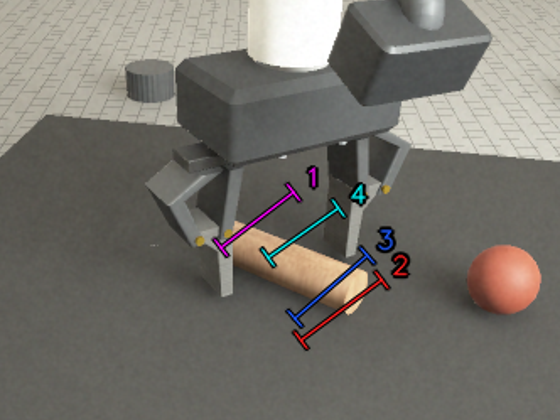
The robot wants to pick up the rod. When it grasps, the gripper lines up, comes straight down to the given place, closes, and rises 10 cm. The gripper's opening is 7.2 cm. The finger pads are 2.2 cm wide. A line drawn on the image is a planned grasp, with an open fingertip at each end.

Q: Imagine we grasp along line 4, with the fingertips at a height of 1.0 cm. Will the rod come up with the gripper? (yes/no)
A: no
